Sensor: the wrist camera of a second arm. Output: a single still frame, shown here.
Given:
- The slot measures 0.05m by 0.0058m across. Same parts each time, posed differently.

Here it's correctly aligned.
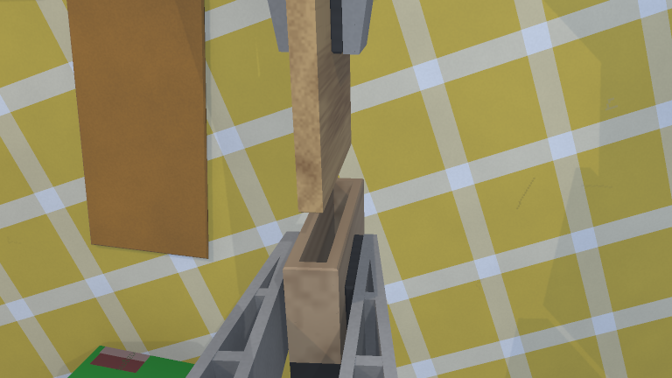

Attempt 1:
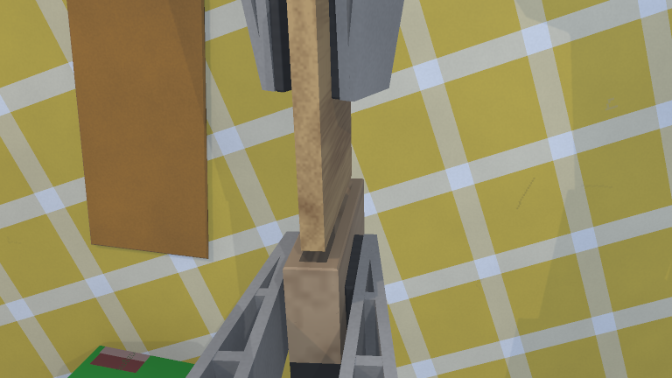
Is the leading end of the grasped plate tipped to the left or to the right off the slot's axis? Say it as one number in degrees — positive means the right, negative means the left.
0
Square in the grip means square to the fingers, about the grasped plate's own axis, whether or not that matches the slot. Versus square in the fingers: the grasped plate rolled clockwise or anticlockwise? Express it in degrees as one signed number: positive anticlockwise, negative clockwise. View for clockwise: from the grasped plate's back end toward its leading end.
22
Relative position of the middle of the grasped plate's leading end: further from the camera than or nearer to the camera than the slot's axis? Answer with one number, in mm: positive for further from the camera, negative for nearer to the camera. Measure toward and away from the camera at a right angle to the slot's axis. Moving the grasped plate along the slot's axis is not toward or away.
0
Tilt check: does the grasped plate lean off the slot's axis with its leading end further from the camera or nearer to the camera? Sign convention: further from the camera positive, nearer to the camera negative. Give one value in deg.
0
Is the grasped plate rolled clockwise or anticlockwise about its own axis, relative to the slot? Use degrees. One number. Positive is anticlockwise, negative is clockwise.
0
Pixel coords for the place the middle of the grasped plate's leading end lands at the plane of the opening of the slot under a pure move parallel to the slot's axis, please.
(330,214)

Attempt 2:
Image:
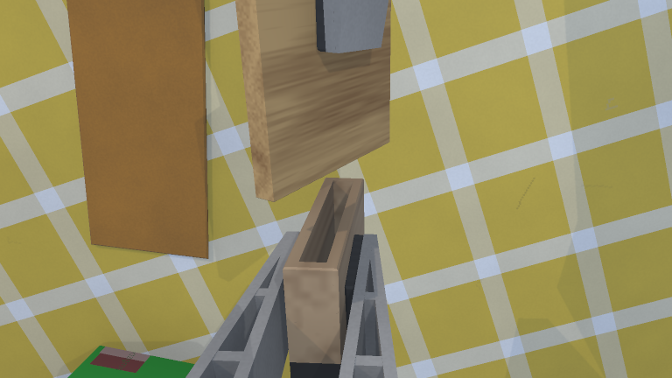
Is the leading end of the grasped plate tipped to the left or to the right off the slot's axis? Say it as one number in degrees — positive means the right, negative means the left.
0
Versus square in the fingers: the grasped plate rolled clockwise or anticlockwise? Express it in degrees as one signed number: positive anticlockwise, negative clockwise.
0
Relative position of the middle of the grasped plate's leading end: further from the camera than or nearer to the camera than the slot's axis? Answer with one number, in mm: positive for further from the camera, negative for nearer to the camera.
6
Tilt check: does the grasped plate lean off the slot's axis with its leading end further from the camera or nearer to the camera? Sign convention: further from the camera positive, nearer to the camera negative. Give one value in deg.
2
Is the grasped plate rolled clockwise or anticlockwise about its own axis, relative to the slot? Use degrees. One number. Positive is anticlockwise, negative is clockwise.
-27
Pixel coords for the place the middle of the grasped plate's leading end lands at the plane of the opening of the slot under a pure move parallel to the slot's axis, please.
(332,205)

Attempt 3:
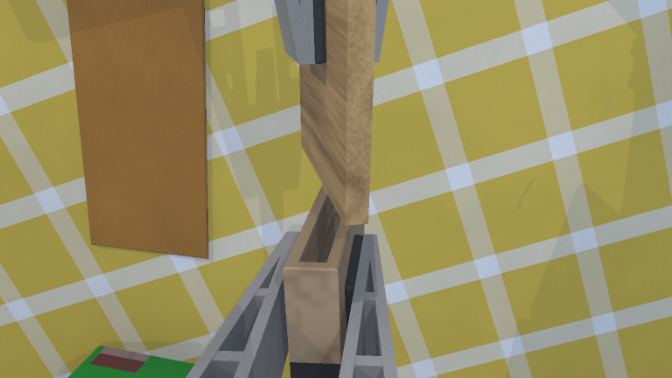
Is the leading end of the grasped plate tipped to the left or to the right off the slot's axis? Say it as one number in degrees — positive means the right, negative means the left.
-2
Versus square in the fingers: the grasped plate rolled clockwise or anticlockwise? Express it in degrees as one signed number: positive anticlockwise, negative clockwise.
0
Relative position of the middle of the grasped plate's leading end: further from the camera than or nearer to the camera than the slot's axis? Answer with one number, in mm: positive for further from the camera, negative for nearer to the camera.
0
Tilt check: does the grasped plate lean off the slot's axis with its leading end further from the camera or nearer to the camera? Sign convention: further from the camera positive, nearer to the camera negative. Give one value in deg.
3
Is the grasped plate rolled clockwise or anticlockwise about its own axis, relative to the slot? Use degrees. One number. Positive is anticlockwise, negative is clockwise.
21
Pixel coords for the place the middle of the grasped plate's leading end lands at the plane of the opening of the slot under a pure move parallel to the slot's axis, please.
(331,214)

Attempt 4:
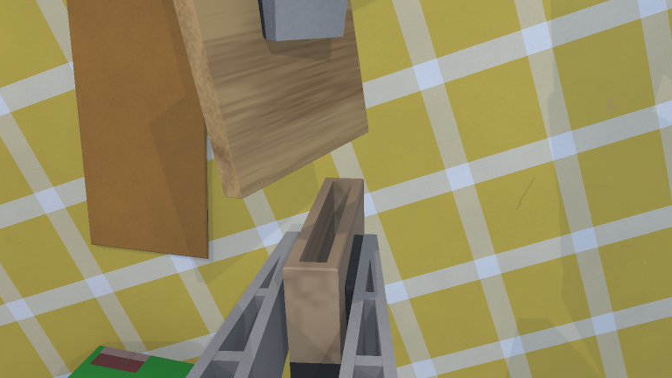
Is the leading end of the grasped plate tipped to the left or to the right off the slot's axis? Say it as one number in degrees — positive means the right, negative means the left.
8
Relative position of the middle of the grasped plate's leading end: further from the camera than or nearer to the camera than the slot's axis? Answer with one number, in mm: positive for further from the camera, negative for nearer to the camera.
2
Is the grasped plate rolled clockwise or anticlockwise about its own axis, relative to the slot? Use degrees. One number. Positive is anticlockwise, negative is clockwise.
-27
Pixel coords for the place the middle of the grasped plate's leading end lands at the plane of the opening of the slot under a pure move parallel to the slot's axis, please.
(309,211)

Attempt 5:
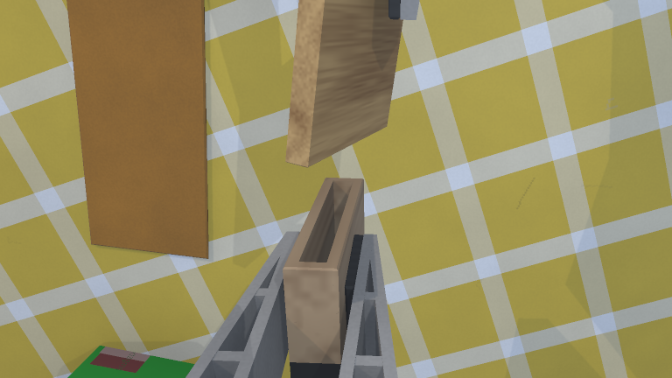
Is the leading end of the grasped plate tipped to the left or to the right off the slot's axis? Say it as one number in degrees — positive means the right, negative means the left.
-8
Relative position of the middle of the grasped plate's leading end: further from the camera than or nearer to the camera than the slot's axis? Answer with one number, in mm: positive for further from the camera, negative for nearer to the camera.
2
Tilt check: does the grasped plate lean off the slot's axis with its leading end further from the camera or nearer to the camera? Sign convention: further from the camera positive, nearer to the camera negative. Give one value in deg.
-1
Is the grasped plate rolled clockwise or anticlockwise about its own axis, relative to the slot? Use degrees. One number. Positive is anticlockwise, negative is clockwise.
-16
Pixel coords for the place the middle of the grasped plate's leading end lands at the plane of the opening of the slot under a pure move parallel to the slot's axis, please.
(345,211)

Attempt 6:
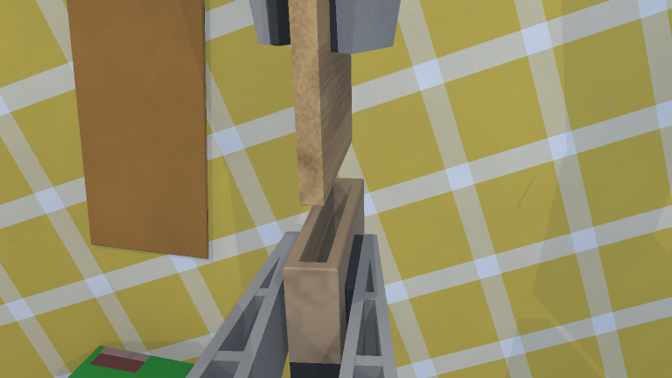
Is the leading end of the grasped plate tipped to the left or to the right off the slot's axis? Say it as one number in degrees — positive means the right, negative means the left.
0
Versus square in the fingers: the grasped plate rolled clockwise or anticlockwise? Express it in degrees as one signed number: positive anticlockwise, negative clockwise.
26
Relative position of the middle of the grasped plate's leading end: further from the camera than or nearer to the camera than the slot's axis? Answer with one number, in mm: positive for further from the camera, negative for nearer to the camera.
3
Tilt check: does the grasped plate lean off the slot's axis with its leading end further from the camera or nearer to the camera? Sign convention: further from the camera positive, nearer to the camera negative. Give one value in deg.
0
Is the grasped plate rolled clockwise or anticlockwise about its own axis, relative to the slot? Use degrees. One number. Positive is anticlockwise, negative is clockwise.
0
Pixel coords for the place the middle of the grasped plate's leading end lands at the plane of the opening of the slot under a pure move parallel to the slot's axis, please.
(331,209)

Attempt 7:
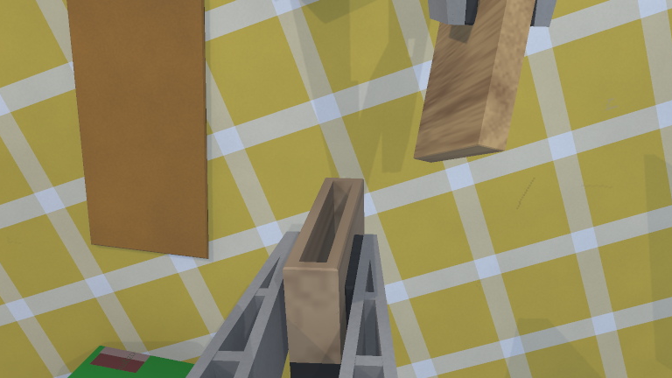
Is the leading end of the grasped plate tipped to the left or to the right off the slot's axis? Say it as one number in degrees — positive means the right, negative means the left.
-10
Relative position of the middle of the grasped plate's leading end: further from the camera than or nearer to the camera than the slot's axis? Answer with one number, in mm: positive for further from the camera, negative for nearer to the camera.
-15
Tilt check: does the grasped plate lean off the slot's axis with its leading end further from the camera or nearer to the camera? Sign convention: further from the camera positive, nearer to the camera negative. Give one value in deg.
-22
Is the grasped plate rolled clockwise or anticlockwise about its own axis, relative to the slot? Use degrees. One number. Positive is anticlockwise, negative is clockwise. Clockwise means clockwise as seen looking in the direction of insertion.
11
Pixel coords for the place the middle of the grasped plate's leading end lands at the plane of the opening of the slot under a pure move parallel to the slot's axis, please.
(444,242)
